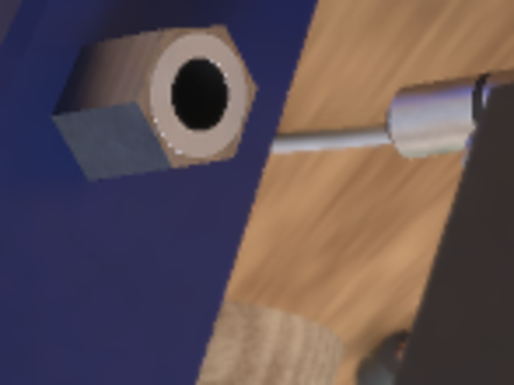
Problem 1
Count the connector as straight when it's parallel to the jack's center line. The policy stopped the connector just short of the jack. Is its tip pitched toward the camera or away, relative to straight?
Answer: Its tip is pitched toward the camera.

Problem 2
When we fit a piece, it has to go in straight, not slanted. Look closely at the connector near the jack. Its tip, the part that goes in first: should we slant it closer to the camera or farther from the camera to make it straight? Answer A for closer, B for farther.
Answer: B

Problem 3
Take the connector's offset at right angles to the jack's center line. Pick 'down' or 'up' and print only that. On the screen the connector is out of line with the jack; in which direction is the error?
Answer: down

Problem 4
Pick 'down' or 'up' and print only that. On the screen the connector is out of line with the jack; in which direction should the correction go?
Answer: up

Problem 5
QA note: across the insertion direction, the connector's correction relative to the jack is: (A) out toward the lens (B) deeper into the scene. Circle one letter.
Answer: A

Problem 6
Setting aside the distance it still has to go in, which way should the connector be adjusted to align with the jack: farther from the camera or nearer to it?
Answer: Nearer

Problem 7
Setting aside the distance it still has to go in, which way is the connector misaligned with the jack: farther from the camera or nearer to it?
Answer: Farther
